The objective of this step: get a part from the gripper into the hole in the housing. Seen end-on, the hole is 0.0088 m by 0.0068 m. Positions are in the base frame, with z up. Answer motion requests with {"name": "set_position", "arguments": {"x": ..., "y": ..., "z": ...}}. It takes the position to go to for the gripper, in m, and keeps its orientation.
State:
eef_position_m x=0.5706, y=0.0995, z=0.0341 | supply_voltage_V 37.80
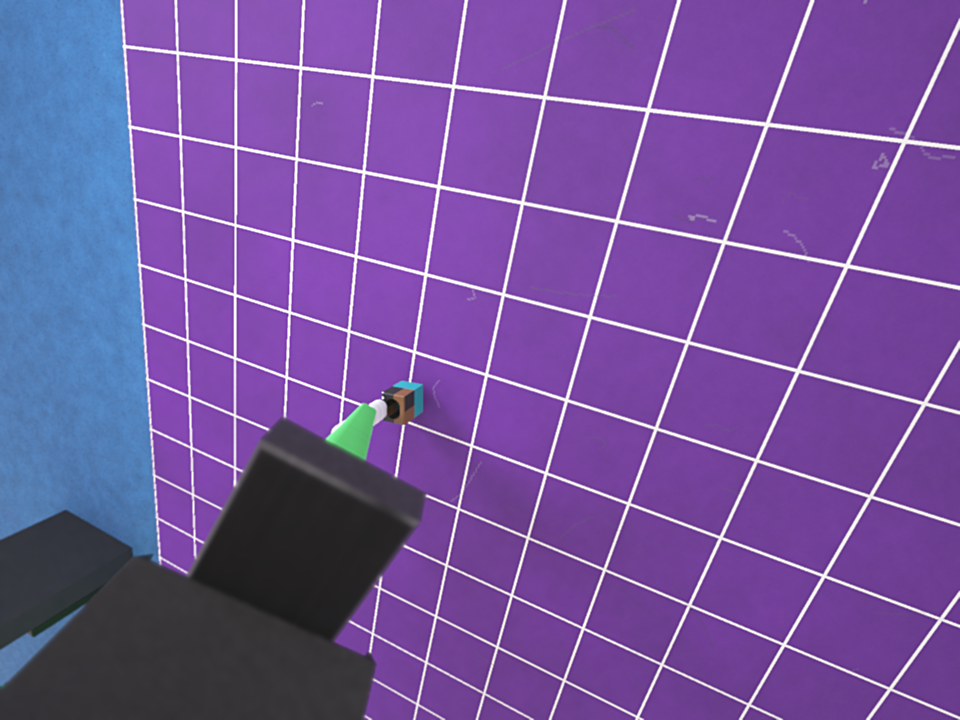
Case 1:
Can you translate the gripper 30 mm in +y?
{"name": "set_position", "arguments": {"x": 0.5706, "y": 0.1295, "z": 0.0341}}
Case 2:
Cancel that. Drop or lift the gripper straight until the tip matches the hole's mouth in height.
{"name": "set_position", "arguments": {"x": 0.5706, "y": 0.0995, "z": 0.0317}}
